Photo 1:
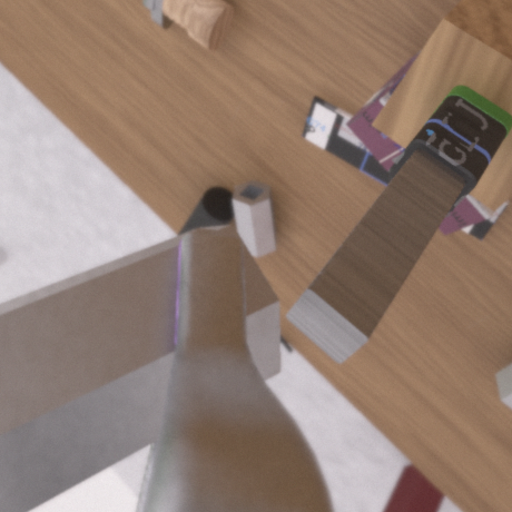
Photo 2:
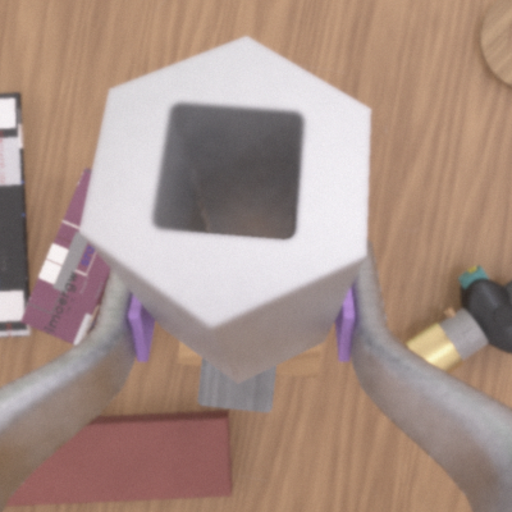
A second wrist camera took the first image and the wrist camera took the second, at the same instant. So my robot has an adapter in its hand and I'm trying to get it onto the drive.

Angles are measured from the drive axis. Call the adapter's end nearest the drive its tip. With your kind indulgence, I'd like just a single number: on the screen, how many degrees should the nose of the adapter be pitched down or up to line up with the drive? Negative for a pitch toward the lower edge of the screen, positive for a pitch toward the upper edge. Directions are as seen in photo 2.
+21°

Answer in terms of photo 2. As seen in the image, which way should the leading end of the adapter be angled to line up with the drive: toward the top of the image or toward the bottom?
top

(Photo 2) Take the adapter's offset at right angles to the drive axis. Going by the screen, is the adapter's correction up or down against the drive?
The correction is down on the screen.

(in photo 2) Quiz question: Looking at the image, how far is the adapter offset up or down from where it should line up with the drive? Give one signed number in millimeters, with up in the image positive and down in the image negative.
+14.9 mm

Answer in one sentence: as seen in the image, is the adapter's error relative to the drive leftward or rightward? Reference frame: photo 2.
Its error is rightward.

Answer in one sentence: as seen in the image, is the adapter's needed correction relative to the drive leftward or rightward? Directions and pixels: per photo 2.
Its needed correction is leftward.

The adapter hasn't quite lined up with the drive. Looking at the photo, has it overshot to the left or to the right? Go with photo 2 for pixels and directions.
It has overshot to the right.
